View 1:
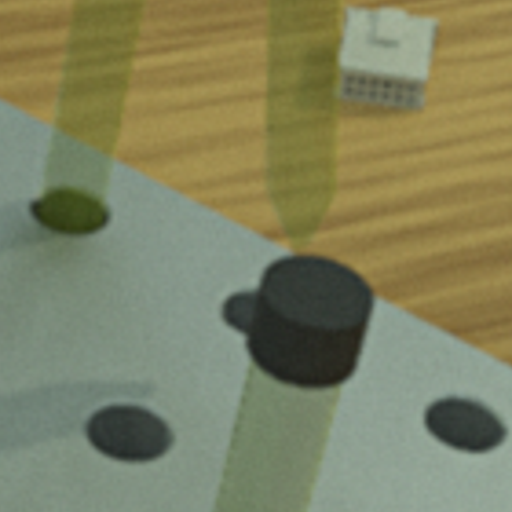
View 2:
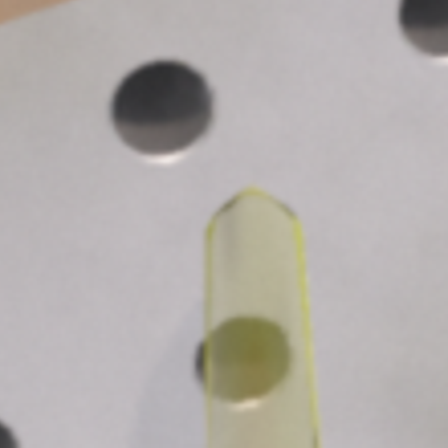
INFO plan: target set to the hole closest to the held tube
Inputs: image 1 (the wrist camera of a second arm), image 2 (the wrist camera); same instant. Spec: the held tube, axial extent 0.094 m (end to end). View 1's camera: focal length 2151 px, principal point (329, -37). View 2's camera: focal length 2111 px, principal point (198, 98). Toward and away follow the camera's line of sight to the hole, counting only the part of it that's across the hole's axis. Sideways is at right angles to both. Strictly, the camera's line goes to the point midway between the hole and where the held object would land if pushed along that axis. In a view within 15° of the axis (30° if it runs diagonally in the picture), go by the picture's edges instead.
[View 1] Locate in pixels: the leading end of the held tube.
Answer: (299, 243)
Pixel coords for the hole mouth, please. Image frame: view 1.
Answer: (259, 312)
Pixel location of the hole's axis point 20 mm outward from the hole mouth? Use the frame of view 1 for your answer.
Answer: (292, 178)
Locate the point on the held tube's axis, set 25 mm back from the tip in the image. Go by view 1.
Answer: (303, 50)
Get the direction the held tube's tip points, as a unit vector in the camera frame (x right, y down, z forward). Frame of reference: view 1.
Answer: [-0.02, 0.91, 0.41]
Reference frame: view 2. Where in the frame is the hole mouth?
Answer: (162, 111)
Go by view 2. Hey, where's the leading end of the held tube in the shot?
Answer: (252, 195)
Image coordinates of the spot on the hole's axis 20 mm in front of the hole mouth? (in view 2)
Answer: (204, 200)
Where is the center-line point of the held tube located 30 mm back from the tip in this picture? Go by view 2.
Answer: (261, 392)
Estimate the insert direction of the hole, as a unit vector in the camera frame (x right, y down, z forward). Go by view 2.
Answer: [-0.19, -0.37, 0.91]
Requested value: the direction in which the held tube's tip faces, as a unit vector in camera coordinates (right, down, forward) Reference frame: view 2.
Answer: [0.00, -0.44, 0.90]
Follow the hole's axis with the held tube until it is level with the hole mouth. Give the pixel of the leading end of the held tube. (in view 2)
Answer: (218, 130)
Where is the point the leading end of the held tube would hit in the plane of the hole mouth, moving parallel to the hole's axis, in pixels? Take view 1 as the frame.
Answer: (274, 343)
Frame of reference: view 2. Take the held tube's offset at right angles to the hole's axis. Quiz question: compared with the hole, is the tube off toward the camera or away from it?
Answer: Away from it
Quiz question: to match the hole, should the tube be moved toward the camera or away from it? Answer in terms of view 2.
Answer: Toward it
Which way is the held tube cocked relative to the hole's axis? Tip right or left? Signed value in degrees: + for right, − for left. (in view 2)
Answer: 12
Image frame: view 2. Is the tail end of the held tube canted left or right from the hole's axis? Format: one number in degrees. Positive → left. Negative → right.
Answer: 12
